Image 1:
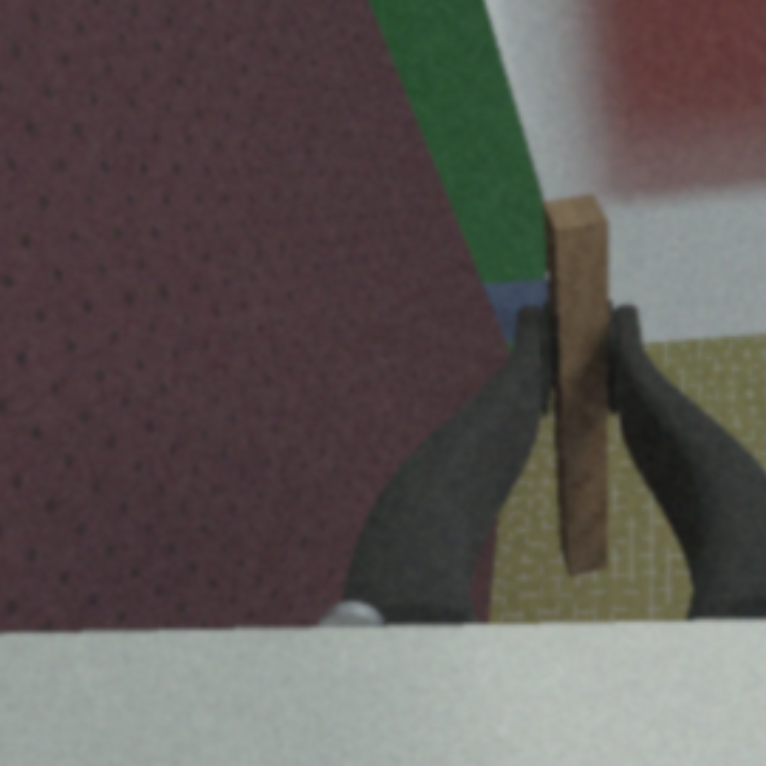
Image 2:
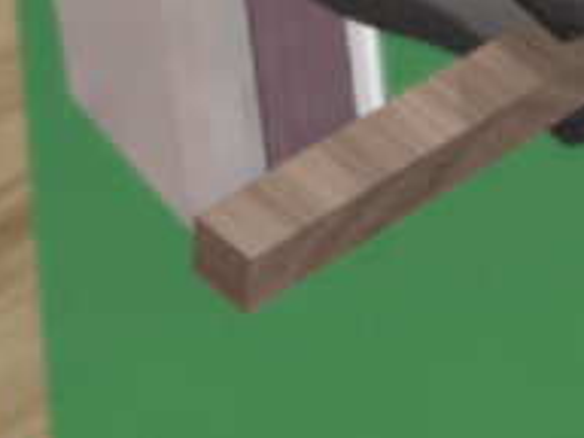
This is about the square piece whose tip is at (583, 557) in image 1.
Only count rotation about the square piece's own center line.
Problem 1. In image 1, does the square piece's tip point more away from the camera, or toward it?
Away
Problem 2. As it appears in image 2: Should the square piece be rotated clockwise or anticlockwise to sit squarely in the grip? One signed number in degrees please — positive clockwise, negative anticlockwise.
-15
